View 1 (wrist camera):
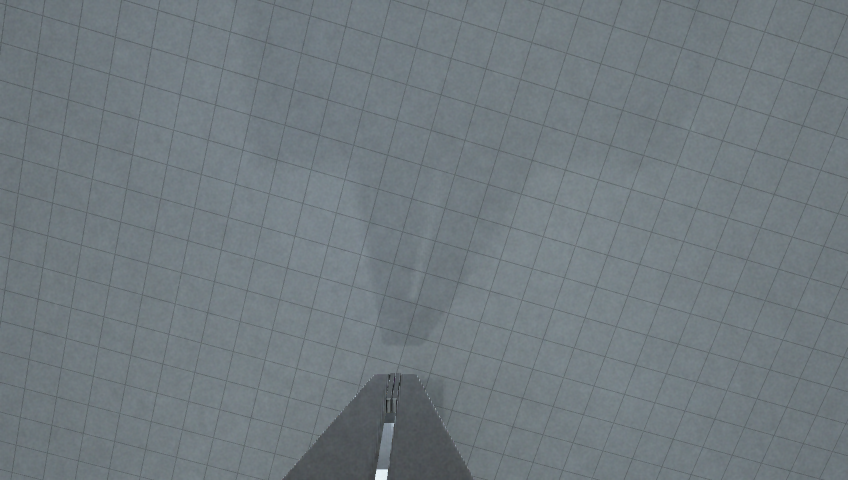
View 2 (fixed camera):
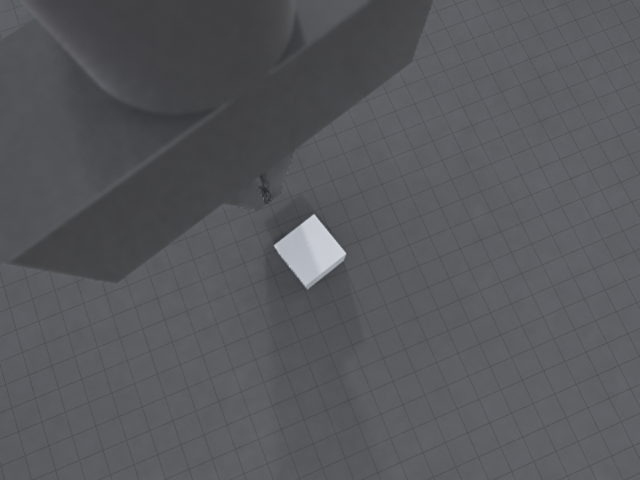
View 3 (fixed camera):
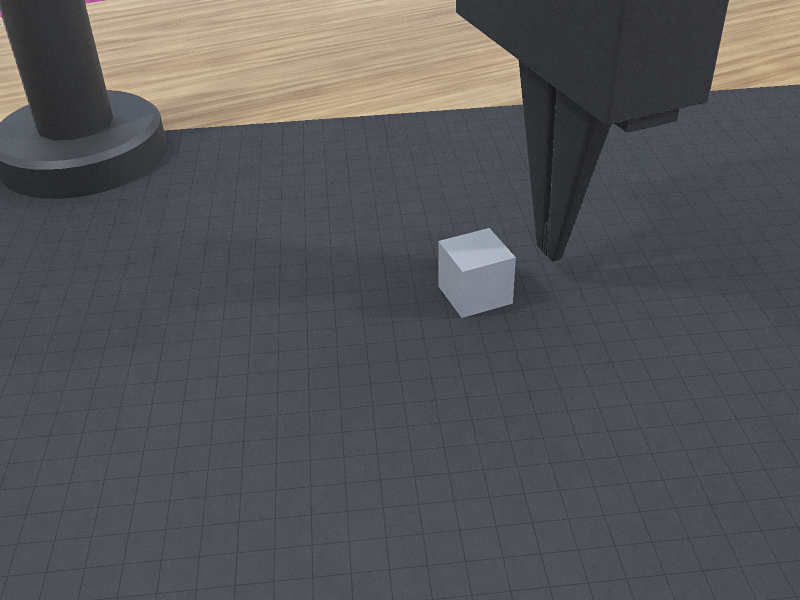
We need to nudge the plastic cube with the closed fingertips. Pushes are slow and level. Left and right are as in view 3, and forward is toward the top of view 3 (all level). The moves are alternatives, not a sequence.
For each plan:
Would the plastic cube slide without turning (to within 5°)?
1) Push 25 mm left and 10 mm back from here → Yes
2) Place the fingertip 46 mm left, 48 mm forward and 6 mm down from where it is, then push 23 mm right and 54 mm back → No
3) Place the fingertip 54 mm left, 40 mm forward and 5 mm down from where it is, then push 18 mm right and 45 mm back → Yes
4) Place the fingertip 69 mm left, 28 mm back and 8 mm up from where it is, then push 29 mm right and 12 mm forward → Yes
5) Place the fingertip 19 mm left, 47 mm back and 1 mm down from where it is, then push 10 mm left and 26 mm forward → Yes
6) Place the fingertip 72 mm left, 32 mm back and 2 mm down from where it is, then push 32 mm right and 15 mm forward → Yes
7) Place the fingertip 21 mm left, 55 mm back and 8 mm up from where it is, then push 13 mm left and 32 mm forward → No
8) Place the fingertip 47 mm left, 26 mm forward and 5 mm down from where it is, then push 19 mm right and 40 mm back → No
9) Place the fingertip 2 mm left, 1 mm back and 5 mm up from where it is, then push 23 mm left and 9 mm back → Yes
